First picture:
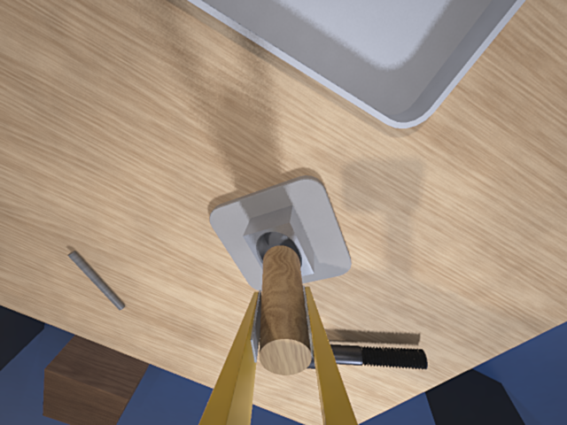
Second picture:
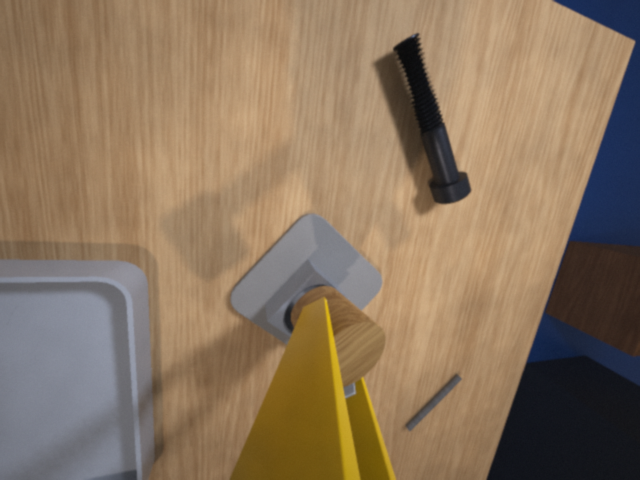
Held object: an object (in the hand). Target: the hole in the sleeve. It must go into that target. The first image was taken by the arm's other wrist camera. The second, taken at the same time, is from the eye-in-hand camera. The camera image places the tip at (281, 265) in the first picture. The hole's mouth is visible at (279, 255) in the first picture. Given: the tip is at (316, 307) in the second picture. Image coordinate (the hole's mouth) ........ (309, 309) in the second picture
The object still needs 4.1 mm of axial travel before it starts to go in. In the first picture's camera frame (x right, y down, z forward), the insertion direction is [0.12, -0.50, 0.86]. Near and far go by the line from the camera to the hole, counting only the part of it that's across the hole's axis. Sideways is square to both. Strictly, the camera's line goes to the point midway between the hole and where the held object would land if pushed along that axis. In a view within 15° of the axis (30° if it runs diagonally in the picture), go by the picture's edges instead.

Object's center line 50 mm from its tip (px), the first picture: (285, 348)
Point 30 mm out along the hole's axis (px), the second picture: (323, 340)
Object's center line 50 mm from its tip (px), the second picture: (347, 349)
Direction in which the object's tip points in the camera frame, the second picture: [-0.30, -0.08, 0.95]
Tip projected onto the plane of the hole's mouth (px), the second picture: (314, 304)
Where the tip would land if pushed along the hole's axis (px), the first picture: (282, 260)
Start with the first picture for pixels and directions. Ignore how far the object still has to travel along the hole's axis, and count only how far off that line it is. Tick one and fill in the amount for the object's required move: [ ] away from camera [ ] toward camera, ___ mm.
Toward camera, 4 mm
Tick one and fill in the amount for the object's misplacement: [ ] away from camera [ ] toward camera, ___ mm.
Away from camera, 4 mm
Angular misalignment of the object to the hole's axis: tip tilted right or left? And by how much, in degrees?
Left, 9°
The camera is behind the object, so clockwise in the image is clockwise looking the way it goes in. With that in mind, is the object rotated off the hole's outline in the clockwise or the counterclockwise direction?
It's rotated off in the clockwise direction.
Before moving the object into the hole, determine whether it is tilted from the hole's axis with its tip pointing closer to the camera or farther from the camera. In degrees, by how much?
Closer, 3°
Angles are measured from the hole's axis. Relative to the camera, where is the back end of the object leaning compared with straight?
Away from the camera
